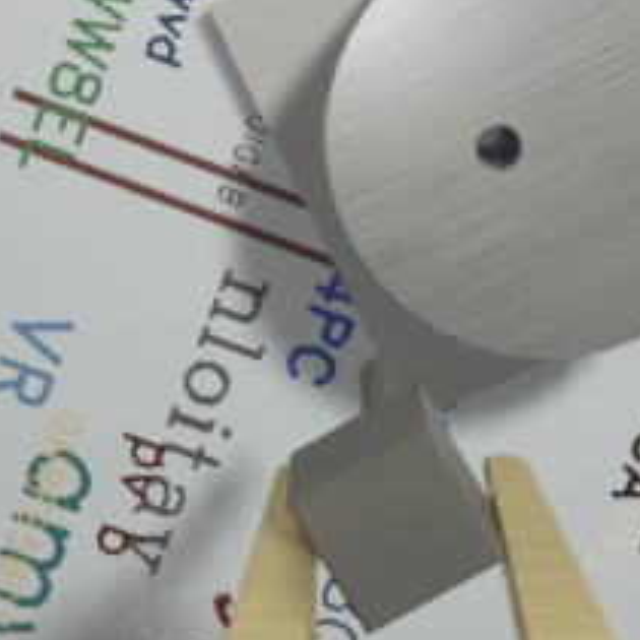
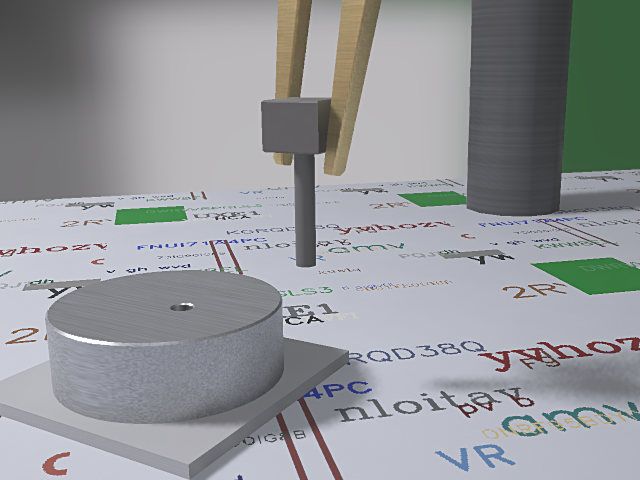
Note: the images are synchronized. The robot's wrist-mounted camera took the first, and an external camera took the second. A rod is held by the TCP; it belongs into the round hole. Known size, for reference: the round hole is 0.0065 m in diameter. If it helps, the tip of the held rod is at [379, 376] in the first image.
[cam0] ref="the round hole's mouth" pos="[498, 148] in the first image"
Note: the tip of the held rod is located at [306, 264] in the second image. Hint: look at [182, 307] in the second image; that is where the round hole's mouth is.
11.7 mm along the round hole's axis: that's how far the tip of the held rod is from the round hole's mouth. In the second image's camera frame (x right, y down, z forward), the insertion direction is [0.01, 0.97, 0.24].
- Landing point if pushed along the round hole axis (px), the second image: [306, 302]
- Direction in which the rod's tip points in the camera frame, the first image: [-0.01, -0.12, 0.99]
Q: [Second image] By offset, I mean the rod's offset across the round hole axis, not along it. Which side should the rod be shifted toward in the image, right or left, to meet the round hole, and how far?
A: Left, 36.4 mm
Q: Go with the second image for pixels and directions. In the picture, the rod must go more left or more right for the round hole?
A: More left
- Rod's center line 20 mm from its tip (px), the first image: [385, 431]
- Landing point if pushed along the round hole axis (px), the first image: [376, 350]
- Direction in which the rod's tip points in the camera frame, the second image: [0.01, 0.97, 0.24]
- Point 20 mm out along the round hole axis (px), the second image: [178, 240]
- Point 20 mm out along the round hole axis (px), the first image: [519, 172]
